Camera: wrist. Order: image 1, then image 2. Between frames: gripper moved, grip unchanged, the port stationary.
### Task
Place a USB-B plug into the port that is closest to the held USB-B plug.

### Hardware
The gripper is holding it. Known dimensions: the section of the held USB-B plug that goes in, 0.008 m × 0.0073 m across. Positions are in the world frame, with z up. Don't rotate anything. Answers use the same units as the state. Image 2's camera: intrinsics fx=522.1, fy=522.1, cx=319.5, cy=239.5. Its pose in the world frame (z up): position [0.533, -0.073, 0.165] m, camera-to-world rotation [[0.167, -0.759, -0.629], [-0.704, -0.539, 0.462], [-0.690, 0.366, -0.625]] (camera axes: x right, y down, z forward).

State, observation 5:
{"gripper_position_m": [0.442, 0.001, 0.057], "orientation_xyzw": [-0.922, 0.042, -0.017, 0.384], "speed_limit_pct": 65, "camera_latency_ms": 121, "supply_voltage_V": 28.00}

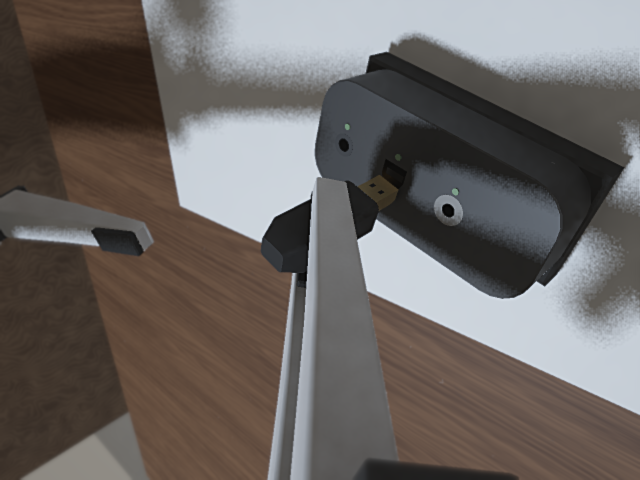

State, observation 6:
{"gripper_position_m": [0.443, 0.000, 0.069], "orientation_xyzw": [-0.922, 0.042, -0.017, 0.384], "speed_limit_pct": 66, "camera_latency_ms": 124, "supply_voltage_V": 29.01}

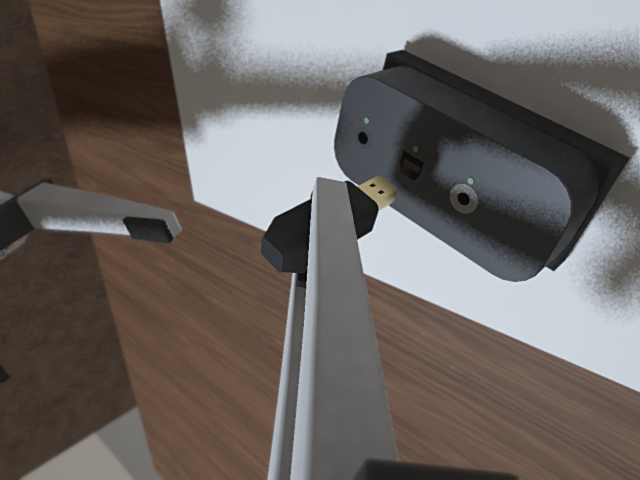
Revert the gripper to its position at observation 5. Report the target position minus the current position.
[-0.001, 0.001, -0.012]
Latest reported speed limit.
66%
